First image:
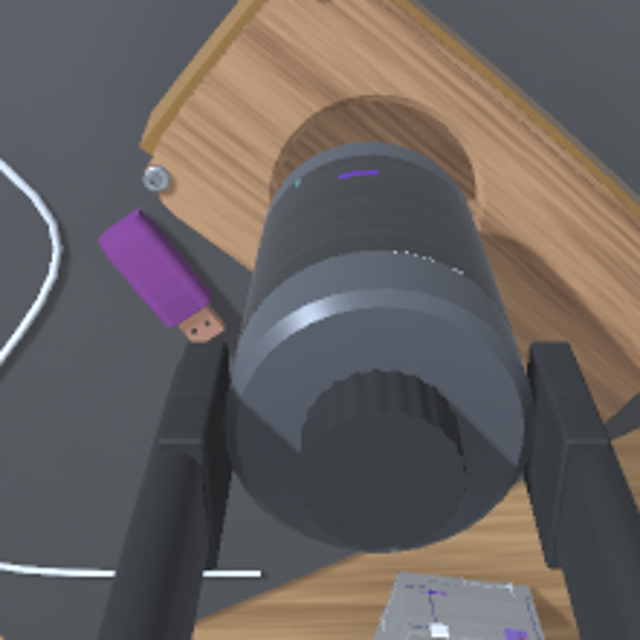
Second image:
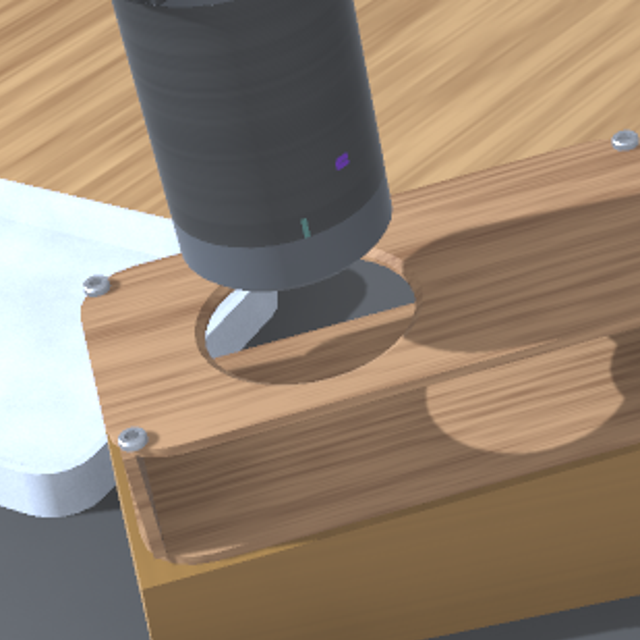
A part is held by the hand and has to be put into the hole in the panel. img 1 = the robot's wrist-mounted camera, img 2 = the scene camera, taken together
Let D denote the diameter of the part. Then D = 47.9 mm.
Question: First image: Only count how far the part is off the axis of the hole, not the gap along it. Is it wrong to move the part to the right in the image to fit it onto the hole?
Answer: No
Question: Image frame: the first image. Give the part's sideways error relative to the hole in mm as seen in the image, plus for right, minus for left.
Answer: -3 mm
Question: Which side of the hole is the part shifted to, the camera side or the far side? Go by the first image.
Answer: The far side, 2 mm.
